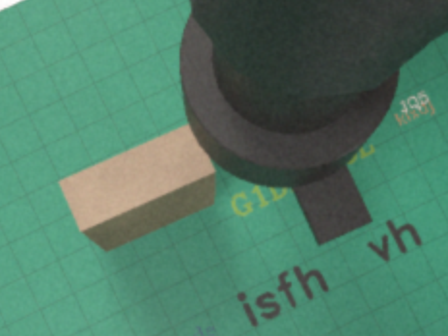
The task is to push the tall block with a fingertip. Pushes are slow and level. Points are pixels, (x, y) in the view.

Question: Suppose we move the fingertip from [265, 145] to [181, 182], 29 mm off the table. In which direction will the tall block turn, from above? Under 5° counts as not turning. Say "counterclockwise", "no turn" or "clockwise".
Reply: no turn
